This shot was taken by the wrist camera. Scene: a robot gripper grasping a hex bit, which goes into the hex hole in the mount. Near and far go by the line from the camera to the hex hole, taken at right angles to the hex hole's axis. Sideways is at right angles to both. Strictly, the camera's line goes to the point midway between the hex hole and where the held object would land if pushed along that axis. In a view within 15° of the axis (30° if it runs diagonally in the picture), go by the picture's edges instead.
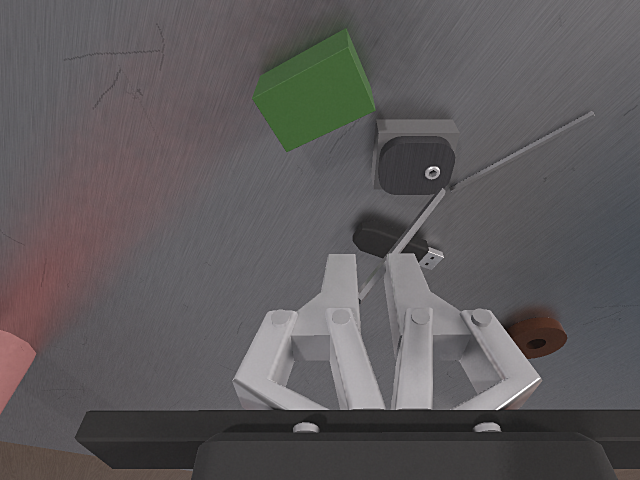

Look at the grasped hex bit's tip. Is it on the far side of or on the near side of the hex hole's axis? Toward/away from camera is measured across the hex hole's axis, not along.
near side
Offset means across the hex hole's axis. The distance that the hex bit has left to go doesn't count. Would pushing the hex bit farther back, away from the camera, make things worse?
No
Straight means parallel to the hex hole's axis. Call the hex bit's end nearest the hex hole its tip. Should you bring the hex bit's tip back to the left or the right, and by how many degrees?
The left, 29°
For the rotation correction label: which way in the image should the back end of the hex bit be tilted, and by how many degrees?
Right, 29°
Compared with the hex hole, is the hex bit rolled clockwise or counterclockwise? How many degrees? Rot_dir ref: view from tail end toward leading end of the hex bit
Unclear from this view: somewhere between 30° clockwise and 8° counterclockwise. A closer look or another angle would help.
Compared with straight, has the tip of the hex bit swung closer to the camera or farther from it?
farther
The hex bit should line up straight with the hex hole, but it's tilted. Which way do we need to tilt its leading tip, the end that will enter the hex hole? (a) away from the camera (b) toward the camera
b
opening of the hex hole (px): (432, 173)
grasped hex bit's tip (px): (442, 191)
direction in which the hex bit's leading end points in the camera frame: [0.56, -0.57, 0.60]
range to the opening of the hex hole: 16.9 cm
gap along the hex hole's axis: 16.1 mm
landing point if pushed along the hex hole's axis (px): (433, 168)
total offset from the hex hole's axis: 2.4 mm
